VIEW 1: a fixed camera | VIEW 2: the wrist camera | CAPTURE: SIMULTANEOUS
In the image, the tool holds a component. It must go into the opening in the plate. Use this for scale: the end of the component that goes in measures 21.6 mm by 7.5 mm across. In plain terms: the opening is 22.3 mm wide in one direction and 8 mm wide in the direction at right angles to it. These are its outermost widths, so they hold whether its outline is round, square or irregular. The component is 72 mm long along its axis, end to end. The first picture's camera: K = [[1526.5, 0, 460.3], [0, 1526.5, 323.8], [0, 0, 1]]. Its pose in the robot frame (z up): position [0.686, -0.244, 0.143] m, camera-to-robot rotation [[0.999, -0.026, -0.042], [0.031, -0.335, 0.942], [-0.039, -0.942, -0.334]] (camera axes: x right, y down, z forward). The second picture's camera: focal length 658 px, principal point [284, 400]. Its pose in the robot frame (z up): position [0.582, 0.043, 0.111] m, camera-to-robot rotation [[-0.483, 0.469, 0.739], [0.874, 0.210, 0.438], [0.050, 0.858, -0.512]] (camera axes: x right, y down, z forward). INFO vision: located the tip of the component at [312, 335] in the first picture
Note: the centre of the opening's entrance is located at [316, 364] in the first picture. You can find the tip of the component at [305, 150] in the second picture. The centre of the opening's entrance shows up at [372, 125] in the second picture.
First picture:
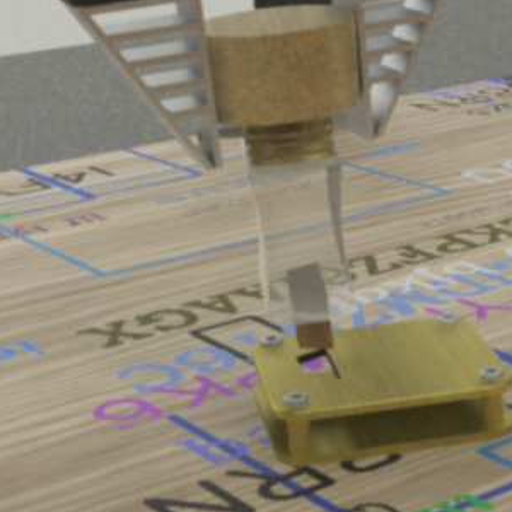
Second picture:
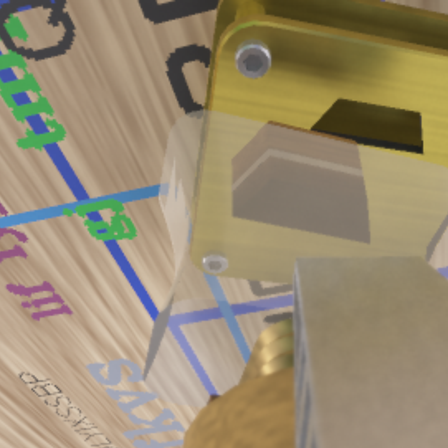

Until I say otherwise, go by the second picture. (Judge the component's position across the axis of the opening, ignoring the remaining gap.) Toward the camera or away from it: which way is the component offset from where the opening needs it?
Toward
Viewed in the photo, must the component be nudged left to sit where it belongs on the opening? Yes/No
No
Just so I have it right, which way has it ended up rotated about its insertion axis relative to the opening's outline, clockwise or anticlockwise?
Clockwise
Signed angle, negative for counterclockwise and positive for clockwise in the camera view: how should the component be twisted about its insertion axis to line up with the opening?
-4°
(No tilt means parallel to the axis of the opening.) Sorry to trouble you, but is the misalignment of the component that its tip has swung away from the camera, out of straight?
Yes
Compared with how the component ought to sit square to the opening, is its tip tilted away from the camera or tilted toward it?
Away from the camera
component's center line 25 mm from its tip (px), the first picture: [299, 231]
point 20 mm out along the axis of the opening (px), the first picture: [310, 285]
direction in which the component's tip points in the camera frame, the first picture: [0.08, 0.93, 0.36]
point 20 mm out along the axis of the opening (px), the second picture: [387, 208]
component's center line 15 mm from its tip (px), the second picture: [312, 215]
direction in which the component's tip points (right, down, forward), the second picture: [-0.05, -0.83, 0.55]
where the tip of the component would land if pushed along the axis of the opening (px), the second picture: [300, 101]
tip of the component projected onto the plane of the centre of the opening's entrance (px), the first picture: [316, 385]
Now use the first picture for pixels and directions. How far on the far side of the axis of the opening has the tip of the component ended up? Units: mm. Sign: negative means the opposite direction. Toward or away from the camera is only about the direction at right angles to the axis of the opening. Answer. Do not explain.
-14
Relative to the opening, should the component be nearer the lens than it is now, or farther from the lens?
Farther
